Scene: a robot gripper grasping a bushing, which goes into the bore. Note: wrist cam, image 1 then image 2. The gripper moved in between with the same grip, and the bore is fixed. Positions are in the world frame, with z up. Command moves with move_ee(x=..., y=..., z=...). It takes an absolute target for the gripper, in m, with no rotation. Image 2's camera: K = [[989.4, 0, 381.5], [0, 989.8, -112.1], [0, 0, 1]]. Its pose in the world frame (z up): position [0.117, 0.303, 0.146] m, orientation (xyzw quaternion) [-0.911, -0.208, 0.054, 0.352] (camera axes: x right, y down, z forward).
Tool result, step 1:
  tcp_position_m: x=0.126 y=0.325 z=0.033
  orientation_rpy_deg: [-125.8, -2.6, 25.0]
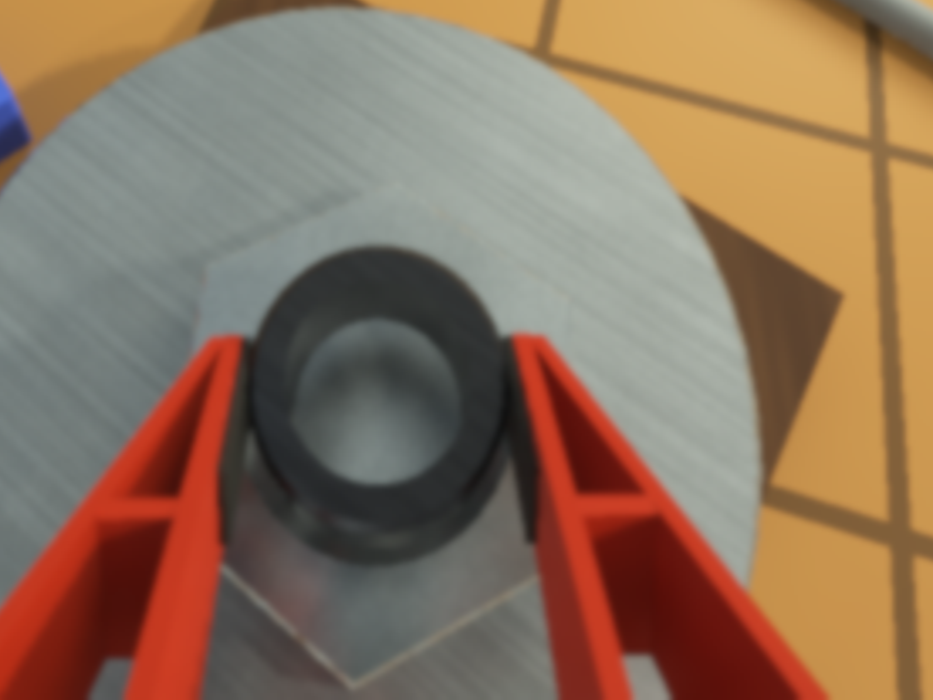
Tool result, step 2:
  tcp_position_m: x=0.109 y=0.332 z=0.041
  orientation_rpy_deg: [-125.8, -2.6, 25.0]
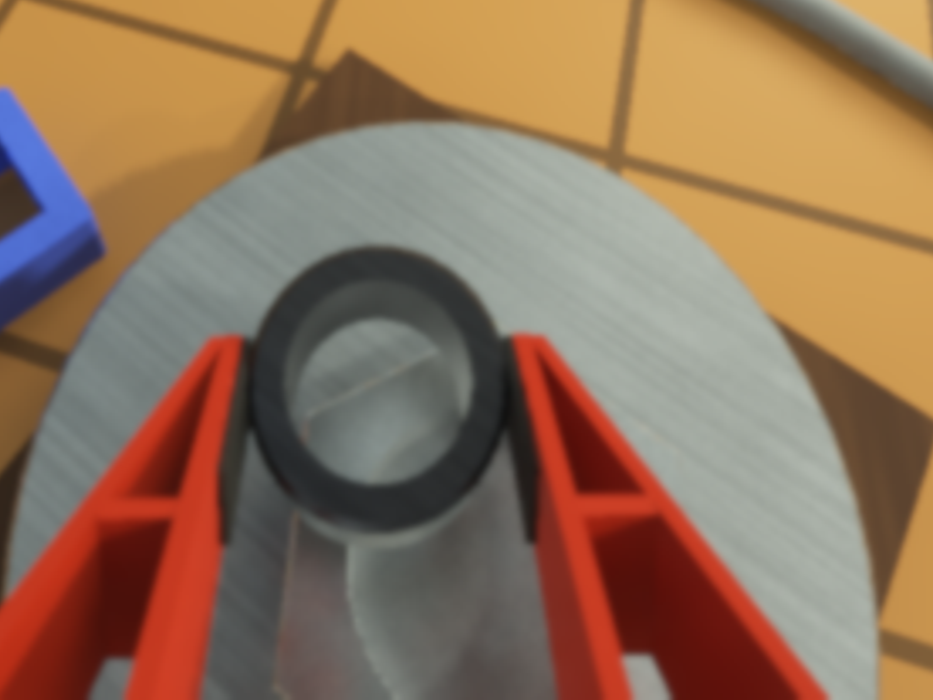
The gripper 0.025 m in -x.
move_ee(x=0.084, y=0.332, z=0.041)
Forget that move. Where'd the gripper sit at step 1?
x=0.126 y=0.325 z=0.033
